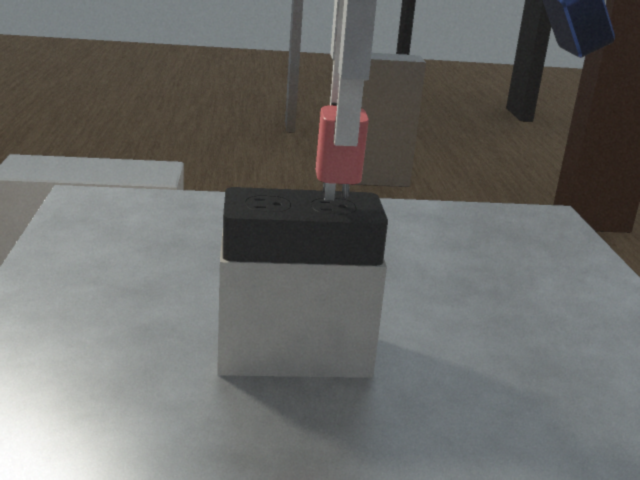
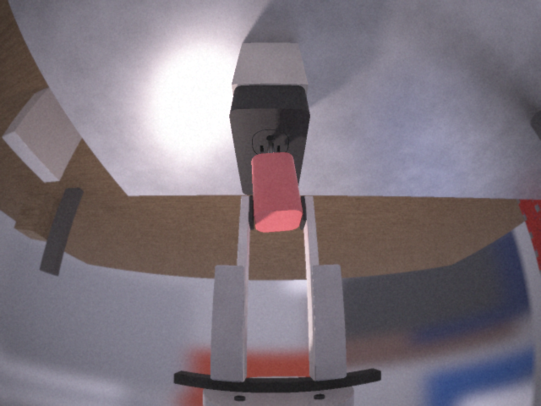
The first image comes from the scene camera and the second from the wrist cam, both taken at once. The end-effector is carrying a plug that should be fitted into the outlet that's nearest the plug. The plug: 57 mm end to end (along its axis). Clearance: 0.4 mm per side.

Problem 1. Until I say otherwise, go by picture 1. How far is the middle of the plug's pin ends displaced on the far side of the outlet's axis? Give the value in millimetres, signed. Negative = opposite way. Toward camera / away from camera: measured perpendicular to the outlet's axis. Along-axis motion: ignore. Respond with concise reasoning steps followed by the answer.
Picture 1: tip at (336, 196), outlet at (333, 206)
Picture 2: tip at (270, 149), outlet at (270, 144)
Let g be the gap along the axis, d the offset away from picture 1's camera, and s the offset to the right in picture 1
s ≈ 0.9 mm
In picture 1 it looks 6.3 mm out along the axis: 0.93 g + 0.38 d = 6.3
In picture 2 it looks 0.0 mm across the axis (right is positive): -0.99 d + 0.13 s = 0.0
Solving: g = 6.7 mm, d = 0.1 mm
Answer: +0.1
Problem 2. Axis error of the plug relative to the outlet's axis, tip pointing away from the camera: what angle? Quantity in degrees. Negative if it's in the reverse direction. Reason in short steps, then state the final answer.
If it were straight, the plug would be seen about 69° from end-on
It's seen about 64° from end-on
Its rear end leans 69 - 64 = 5° toward the camera, so its tip points away from the camera
Answer: +5
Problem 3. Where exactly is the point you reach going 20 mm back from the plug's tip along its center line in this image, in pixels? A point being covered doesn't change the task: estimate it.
(338, 168)
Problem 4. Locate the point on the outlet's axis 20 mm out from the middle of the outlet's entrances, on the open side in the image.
(336, 177)
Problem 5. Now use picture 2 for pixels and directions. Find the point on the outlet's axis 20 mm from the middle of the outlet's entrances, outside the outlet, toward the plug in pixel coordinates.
(270, 165)
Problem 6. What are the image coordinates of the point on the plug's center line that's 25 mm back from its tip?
(273, 177)
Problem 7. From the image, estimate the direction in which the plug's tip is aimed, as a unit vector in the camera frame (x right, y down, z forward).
[-0.08, -0.86, 0.50]
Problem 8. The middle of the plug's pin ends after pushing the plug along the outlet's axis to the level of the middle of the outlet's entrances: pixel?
(270, 143)
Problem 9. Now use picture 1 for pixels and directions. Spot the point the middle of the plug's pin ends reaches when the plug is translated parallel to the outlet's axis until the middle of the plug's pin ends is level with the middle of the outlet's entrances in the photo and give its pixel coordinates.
(335, 206)
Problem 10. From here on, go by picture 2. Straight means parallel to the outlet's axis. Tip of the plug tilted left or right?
Left
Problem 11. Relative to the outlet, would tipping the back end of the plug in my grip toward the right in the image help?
No
